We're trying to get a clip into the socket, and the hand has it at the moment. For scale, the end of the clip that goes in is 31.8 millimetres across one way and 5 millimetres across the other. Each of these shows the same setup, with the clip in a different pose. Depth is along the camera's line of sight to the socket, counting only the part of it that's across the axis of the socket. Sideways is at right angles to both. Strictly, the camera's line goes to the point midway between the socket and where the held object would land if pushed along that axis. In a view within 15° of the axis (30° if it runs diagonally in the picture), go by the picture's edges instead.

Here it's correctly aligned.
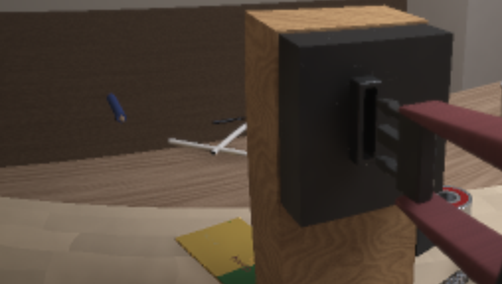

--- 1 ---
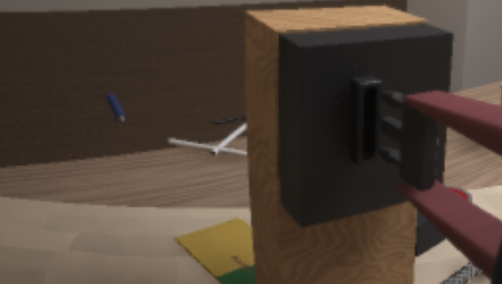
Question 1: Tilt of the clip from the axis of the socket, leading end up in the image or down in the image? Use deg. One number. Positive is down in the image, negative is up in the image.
2
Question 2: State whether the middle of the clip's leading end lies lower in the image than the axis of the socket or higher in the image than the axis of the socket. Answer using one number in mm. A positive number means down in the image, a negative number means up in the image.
-4
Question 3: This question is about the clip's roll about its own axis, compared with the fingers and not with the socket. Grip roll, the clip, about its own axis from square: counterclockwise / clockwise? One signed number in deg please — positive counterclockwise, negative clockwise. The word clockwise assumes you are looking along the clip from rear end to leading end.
-2
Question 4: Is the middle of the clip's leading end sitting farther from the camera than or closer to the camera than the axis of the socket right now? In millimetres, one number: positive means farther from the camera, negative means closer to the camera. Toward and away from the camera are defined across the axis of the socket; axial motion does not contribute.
5
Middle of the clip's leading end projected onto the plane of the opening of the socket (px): [382, 122]

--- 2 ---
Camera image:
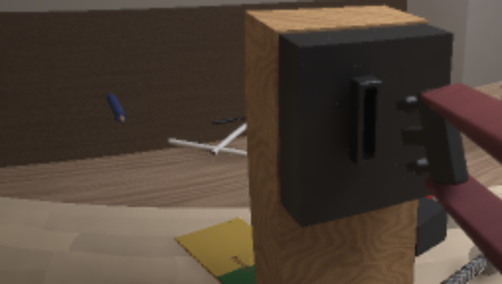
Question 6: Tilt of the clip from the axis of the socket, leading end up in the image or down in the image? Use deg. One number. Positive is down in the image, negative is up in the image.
16
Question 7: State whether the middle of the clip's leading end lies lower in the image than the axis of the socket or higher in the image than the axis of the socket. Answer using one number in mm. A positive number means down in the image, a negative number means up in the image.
-4
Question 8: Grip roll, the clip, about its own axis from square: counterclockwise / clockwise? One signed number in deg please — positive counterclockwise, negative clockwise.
-10
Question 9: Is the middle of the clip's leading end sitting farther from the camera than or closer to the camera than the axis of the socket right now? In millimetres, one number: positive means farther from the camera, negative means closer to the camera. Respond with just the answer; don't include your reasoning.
7
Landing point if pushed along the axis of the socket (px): [385, 122]

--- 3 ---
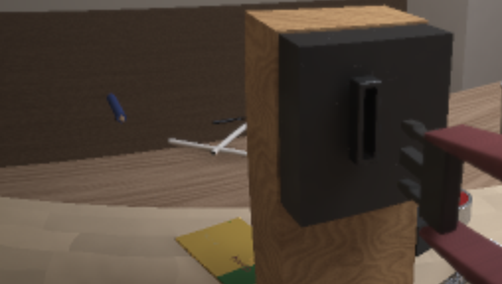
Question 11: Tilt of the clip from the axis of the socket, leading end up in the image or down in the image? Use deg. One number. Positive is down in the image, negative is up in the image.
-3
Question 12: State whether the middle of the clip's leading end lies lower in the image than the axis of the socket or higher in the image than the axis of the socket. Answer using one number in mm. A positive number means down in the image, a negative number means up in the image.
2
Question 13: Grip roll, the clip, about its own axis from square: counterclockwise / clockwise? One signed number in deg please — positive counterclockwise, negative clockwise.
0
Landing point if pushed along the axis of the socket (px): [366, 128]

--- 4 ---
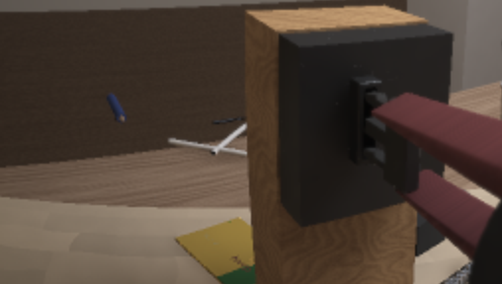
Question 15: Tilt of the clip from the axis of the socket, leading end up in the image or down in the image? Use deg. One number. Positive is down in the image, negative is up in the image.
0
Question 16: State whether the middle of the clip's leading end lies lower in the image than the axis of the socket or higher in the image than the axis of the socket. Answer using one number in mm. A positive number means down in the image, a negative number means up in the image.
0
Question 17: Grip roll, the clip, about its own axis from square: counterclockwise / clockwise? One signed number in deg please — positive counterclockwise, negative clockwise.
-19
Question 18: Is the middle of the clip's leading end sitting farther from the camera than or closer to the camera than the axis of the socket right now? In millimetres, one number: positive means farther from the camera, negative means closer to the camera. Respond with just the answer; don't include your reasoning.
0
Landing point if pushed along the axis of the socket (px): [369, 124]

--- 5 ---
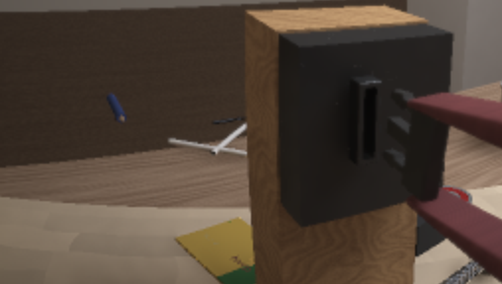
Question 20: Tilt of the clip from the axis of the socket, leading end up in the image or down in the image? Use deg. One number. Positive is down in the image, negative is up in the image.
-4
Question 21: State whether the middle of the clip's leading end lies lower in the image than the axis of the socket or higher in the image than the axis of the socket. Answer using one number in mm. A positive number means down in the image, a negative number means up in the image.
-5
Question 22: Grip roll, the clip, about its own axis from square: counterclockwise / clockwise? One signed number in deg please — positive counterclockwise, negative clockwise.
-6
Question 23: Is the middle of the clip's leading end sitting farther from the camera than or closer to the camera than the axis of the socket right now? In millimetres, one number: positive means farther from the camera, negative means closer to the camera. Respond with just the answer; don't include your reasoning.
-5
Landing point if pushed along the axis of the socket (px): [368, 109]

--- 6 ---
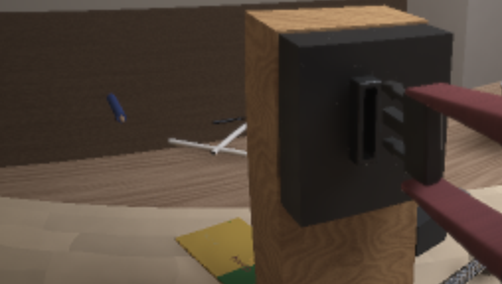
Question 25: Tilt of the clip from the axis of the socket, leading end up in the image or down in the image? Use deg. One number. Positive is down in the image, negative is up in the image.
-2
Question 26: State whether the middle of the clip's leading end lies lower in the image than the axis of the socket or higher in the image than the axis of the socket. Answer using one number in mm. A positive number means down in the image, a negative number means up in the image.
-7
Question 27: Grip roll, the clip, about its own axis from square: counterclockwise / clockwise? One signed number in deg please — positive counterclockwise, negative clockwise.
5
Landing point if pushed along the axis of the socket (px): [375, 107]

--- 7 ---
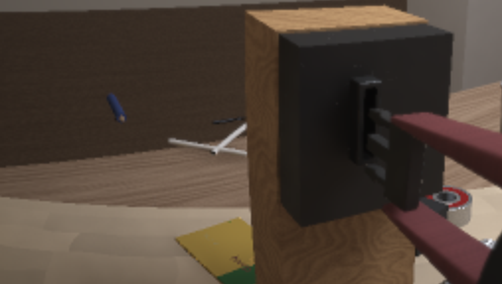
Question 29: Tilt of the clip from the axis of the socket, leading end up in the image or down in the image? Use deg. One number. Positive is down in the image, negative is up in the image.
0
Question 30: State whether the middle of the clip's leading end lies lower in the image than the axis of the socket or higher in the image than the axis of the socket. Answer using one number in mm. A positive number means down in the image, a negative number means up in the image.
5
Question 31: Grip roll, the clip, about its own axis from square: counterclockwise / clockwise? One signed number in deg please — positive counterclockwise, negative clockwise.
0
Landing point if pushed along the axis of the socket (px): [368, 138]
